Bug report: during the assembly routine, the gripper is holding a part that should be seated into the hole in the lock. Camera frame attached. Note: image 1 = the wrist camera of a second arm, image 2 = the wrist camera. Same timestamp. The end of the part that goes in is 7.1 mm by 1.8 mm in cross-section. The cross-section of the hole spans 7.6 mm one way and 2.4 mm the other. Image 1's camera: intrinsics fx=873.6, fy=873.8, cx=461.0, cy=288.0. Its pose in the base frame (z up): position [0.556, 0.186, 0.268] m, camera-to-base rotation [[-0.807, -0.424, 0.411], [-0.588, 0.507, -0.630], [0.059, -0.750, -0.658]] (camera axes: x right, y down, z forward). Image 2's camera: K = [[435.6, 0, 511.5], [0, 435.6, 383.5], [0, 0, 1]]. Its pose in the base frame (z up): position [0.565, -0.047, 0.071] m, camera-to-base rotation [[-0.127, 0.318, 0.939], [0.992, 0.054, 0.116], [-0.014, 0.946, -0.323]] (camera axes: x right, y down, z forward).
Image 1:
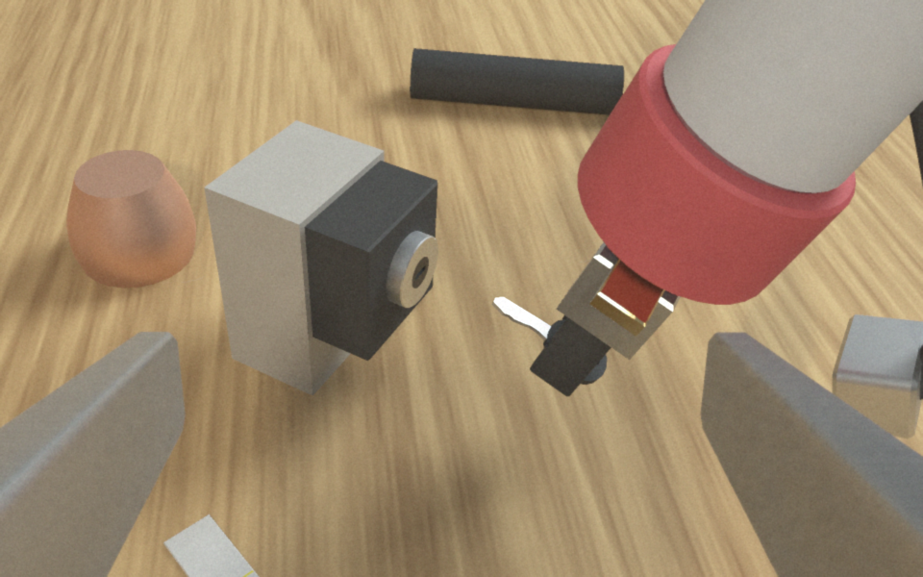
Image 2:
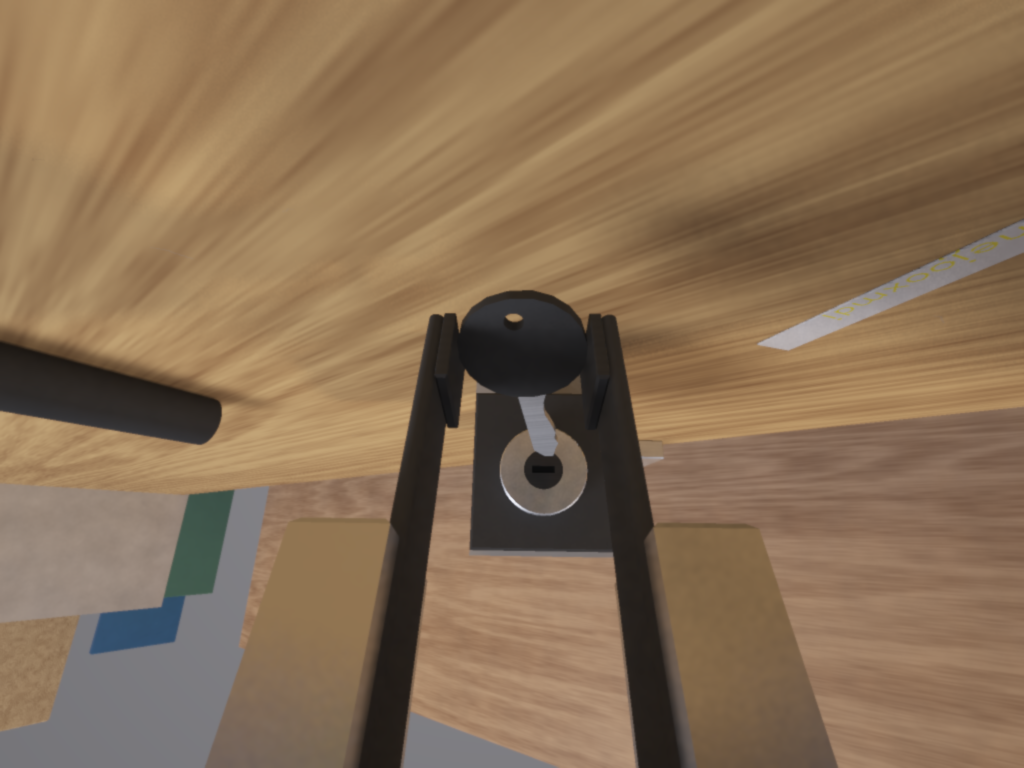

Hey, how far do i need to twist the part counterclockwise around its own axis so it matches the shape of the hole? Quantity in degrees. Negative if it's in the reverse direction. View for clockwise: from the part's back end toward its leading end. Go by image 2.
0
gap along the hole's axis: 31.4 mm
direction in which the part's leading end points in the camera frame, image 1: [-0.84, -0.52, -0.15]
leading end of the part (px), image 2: [549, 453]
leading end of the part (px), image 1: [493, 301]
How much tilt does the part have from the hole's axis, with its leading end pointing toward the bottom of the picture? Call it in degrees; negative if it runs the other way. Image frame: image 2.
26
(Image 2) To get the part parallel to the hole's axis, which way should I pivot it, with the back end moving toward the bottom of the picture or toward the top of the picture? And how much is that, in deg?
down, 26°
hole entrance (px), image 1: [420, 272]
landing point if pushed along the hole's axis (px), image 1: [420, 272]
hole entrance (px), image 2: [543, 469]
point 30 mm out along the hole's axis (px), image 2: [548, 453]
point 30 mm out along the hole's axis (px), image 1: [490, 299]
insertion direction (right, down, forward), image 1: [-0.88, -0.35, 0.31]
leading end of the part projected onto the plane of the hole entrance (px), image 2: [543, 469]
